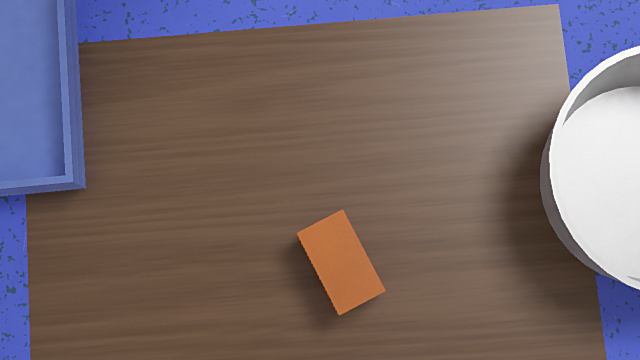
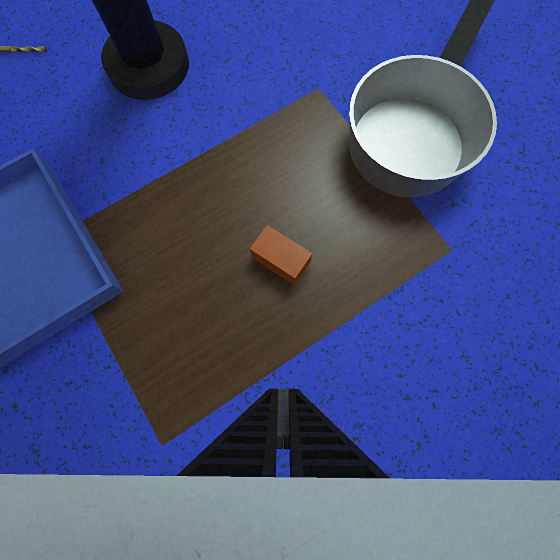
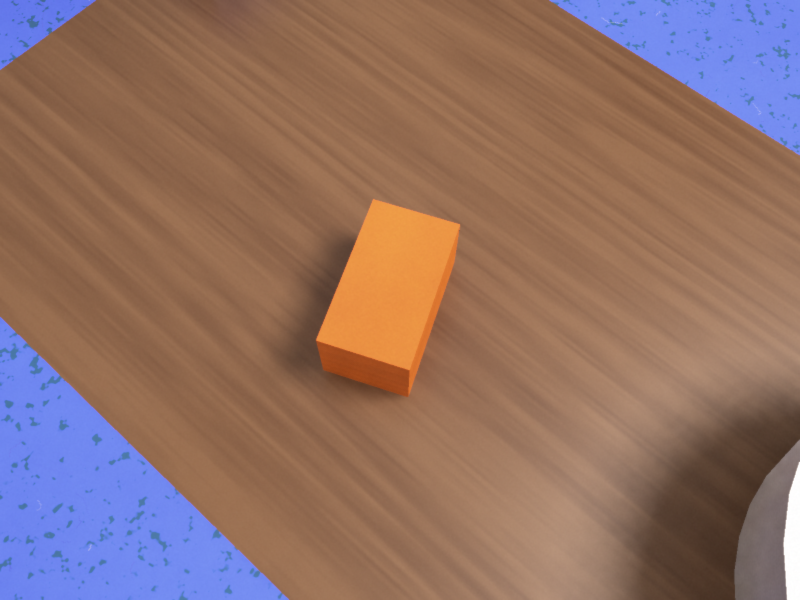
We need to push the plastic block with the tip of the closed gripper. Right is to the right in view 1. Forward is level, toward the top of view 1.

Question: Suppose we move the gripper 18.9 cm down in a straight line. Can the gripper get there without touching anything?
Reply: Yes
